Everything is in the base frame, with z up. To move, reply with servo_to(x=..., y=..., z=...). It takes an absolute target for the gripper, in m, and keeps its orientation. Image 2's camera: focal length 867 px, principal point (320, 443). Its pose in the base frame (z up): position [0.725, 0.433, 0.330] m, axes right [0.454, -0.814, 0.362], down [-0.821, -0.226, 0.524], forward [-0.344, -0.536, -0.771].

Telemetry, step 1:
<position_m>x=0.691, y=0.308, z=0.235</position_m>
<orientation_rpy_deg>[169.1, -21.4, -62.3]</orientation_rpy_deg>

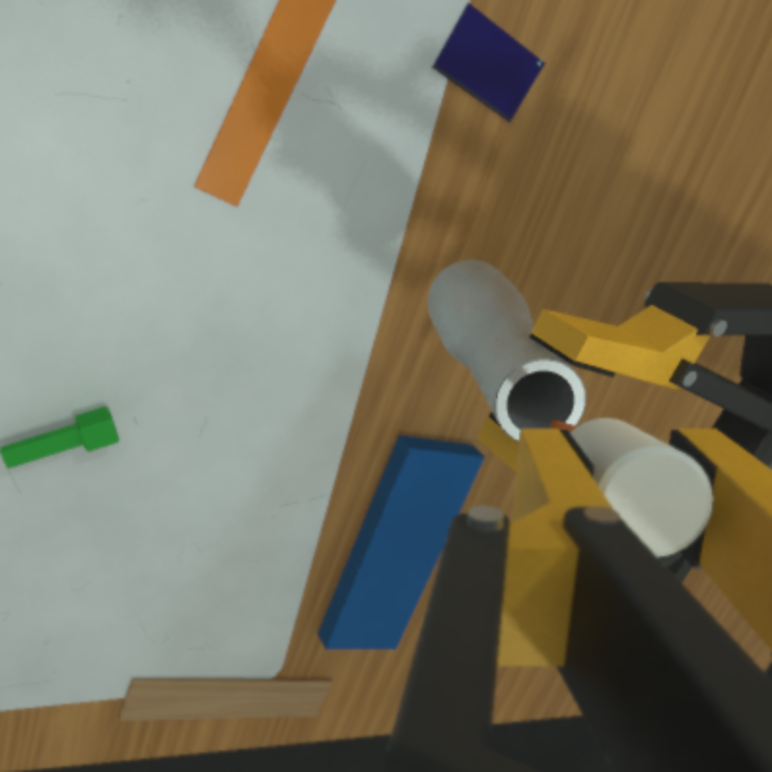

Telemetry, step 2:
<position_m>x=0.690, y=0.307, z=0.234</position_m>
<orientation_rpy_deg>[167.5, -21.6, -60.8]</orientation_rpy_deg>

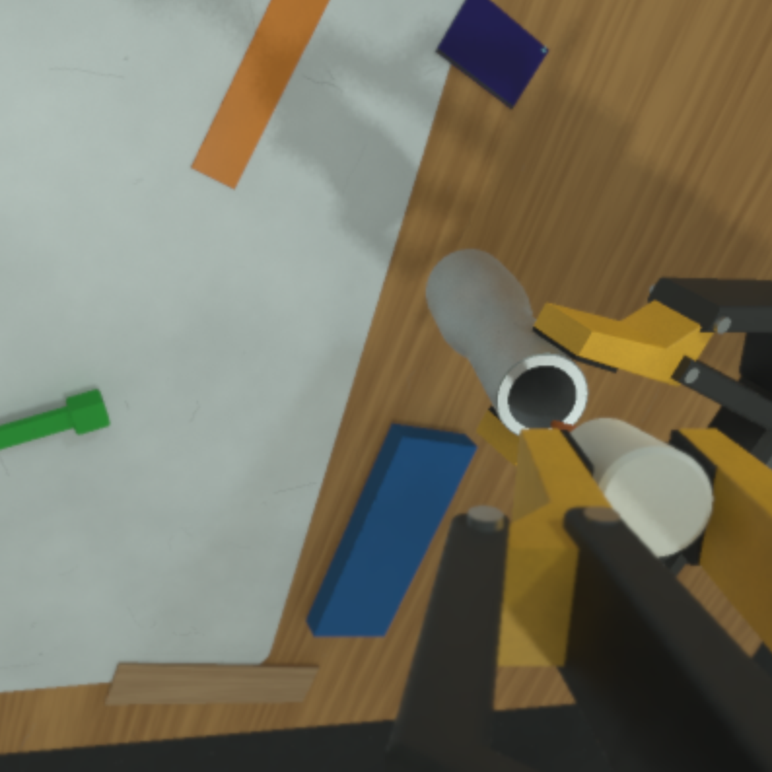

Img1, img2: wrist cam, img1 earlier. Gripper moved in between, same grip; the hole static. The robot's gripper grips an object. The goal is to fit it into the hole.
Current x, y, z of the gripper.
x=0.690, y=0.307, z=0.234
